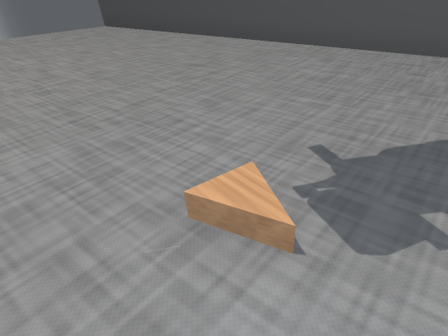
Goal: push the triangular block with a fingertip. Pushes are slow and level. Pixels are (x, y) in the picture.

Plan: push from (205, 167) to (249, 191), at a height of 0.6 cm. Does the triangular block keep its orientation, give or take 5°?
No
